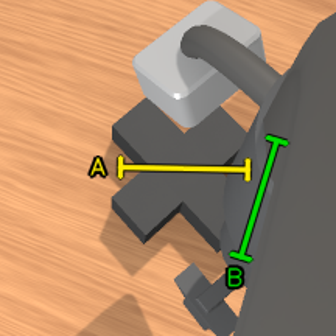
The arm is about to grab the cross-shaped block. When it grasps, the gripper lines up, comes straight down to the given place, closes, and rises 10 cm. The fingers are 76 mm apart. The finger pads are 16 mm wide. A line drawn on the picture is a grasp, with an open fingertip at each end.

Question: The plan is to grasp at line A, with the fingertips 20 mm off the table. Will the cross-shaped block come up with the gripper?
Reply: Yes.
